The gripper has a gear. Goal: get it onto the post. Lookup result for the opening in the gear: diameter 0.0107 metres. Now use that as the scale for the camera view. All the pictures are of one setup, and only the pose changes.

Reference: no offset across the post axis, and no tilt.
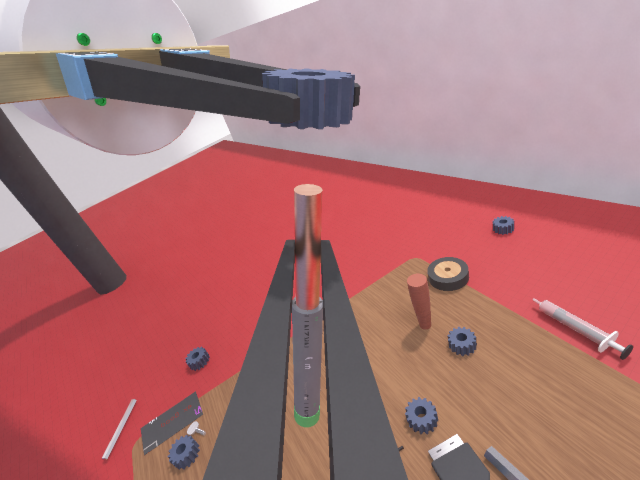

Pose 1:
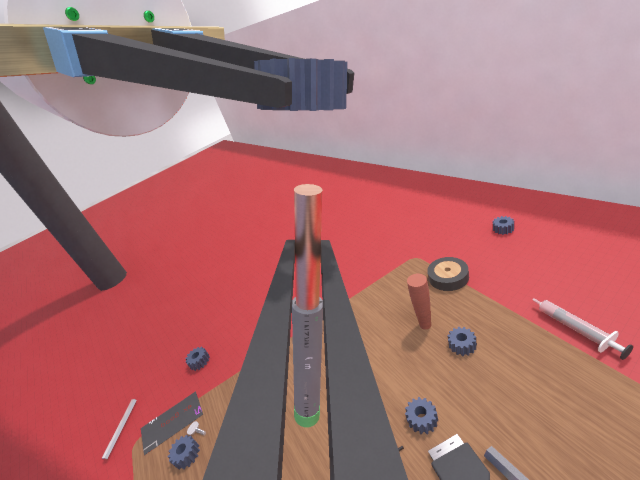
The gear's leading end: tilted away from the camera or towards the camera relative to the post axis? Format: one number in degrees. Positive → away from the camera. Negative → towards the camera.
-8
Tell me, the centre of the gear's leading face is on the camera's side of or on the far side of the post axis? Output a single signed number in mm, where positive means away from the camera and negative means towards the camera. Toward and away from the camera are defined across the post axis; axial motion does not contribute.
-0.4
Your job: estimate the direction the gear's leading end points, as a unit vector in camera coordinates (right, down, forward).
[0.00, 0.92, 0.39]

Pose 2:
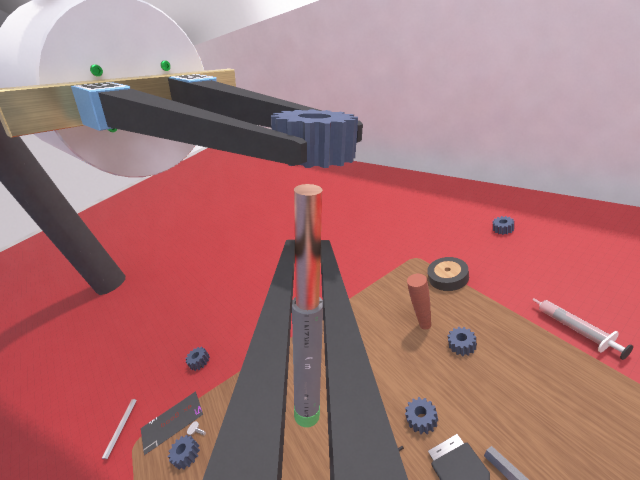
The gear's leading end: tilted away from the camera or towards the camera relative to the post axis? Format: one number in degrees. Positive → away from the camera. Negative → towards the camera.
-3
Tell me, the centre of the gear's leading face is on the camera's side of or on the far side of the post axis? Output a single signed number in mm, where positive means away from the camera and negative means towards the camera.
-0.3
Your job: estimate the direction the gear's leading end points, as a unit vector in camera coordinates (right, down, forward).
[-0.02, 0.89, 0.46]

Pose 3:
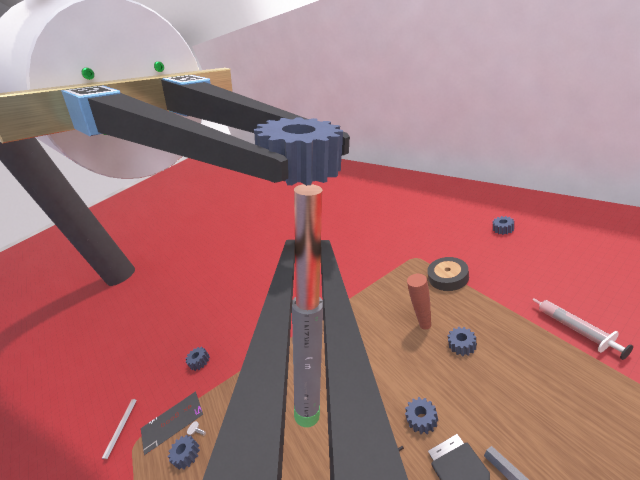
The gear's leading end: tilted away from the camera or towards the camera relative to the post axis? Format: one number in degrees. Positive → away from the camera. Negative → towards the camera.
2
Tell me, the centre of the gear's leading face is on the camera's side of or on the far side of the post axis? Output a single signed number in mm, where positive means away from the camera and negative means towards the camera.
-3.4
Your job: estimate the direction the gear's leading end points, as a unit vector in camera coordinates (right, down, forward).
[-0.02, 0.84, 0.55]

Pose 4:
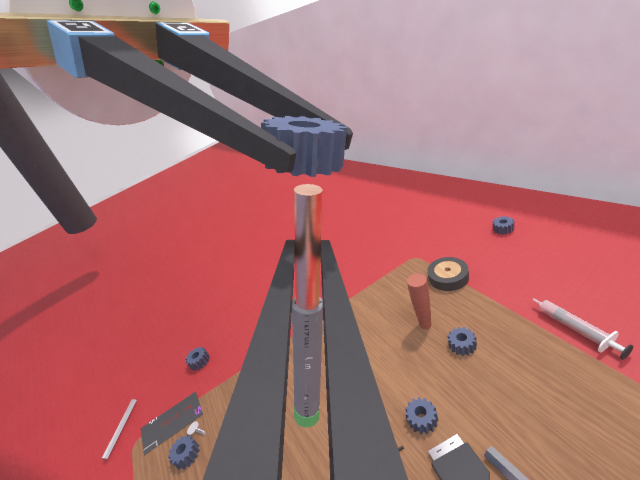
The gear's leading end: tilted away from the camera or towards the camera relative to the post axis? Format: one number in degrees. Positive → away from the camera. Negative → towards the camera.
-3
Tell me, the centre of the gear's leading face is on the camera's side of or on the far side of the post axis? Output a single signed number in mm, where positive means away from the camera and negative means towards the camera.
0.1
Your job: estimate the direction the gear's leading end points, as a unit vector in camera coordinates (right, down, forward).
[-0.07, 0.88, 0.47]

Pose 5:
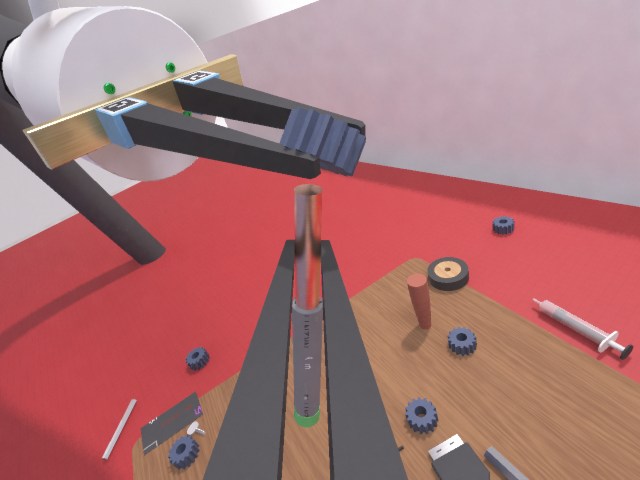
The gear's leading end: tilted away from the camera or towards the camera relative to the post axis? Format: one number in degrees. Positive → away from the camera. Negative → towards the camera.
-26
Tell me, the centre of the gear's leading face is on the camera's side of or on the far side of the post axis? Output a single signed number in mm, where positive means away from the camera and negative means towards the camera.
2.9
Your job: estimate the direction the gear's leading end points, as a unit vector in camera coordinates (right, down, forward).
[-0.36, 0.93, 0.07]

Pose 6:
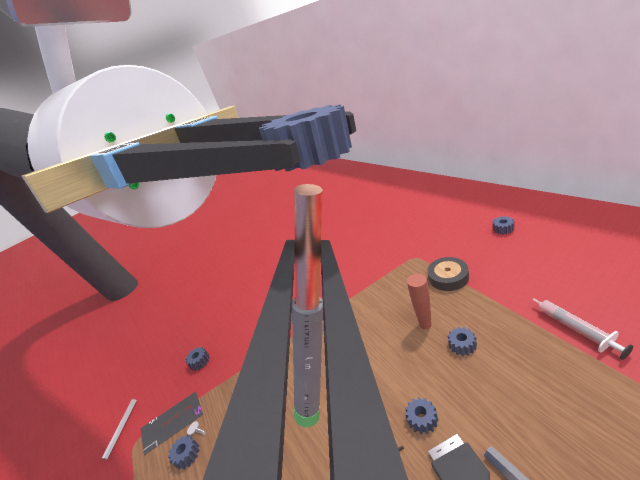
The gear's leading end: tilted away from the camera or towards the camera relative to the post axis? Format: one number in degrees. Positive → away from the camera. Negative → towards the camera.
-4
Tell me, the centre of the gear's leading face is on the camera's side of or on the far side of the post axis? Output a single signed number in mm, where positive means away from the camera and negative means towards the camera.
-0.9
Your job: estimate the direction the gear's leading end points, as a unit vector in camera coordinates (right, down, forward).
[0.24, 0.86, 0.45]
